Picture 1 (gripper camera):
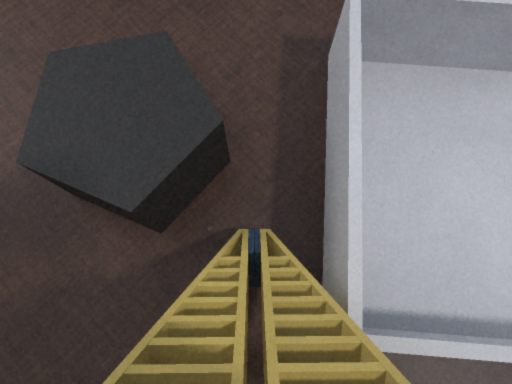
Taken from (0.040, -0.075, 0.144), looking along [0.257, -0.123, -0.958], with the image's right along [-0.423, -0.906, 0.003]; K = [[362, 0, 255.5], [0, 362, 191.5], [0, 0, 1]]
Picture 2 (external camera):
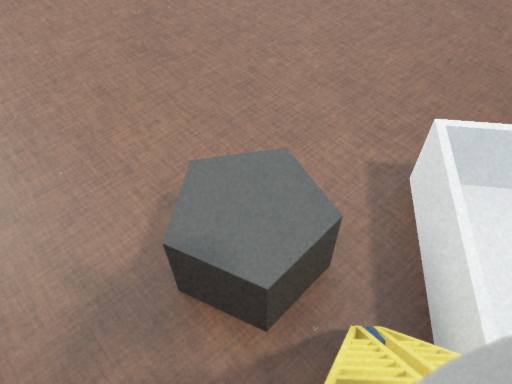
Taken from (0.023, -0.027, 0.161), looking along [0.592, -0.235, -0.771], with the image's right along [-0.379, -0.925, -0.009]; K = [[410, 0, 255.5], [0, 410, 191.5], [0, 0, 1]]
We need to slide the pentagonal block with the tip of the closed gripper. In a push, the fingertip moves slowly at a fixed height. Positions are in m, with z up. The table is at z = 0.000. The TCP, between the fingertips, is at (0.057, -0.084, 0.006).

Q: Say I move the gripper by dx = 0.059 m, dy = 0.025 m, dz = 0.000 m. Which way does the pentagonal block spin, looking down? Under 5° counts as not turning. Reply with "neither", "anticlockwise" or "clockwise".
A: neither
